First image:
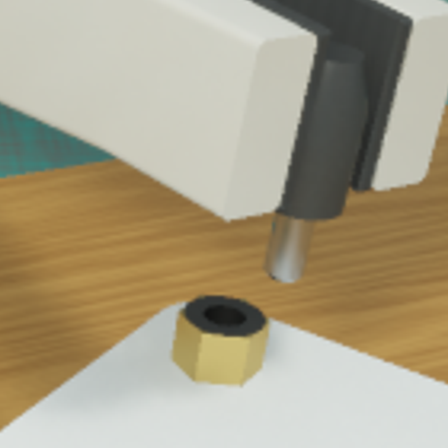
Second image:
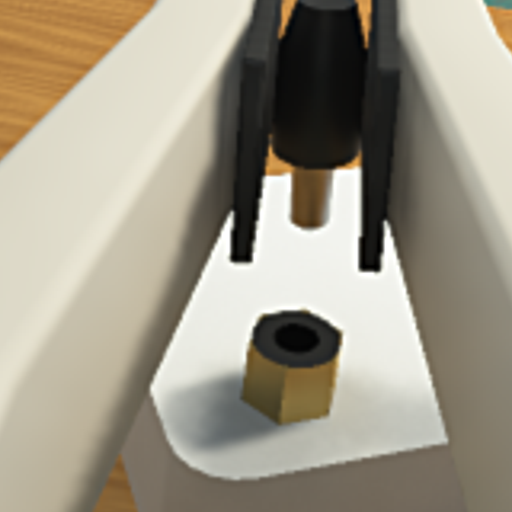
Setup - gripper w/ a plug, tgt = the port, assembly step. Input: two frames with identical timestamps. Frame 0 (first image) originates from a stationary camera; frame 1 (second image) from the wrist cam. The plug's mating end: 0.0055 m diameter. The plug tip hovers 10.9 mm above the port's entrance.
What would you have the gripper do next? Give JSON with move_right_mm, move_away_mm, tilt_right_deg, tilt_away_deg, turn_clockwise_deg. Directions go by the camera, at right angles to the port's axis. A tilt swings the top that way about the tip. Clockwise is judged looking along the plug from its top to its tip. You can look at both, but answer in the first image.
{"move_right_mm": -6.6, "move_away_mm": 6.2, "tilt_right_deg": -2, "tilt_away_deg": -2, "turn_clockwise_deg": 0}
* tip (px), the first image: [282, 275]
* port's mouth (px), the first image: [224, 316]
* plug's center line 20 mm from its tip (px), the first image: [314, 137]
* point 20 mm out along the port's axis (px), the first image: [247, 187]
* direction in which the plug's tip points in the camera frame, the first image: [-0.10, 0.85, 0.52]
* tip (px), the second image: [308, 223]
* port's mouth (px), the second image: [296, 338]
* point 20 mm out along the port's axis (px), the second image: [315, 198]
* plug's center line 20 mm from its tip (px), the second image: [320, 83]
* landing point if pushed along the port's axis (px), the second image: [298, 295]
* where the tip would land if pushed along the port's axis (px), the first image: [268, 345]
